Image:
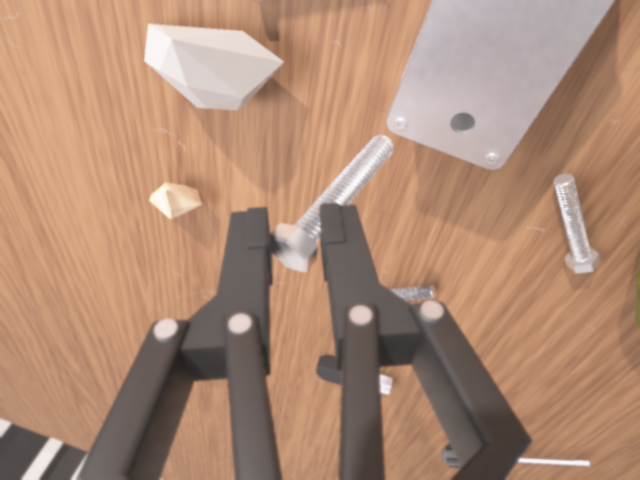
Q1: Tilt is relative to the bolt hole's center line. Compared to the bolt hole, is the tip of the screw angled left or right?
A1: Right.
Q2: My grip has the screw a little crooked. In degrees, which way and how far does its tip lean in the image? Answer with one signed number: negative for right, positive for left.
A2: -18°
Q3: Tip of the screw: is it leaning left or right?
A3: Right.
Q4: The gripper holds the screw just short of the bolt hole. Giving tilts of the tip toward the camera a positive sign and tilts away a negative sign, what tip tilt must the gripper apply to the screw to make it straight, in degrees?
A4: -9°
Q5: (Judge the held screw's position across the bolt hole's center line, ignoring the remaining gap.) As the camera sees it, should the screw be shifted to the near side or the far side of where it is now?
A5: the far side
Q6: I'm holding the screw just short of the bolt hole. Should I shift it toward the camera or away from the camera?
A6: I should shift it away from the camera.
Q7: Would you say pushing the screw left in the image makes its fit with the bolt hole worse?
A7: Yes
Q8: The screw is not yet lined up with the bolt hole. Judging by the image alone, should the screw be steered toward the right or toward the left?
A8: Toward the right
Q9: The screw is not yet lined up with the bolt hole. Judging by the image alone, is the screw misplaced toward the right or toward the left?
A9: Toward the left
